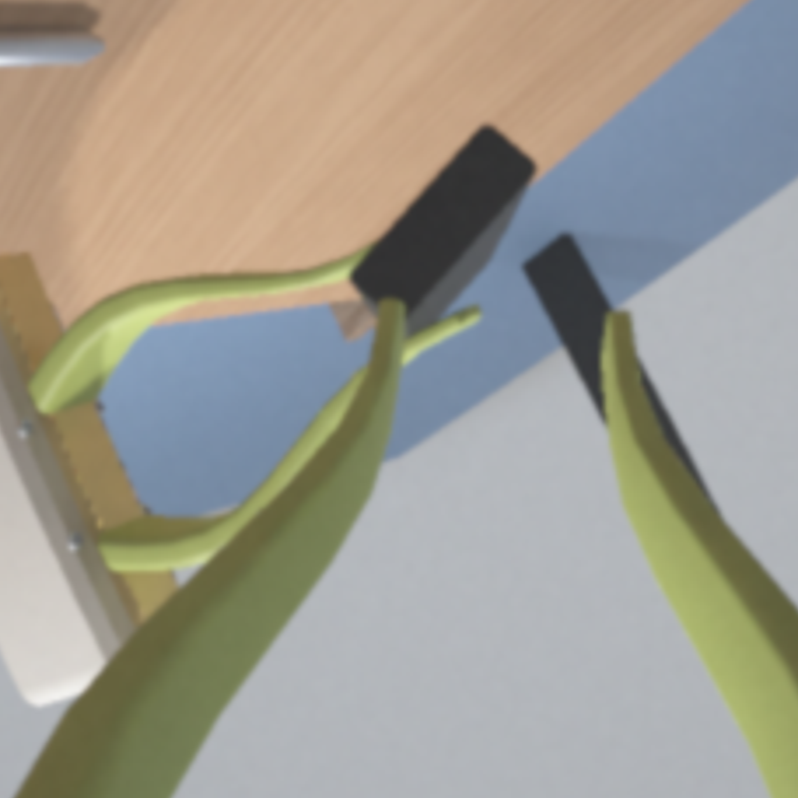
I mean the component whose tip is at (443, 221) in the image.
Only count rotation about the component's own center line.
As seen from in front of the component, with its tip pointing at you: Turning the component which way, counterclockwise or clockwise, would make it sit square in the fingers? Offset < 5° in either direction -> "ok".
clockwise
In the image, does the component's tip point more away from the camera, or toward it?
toward
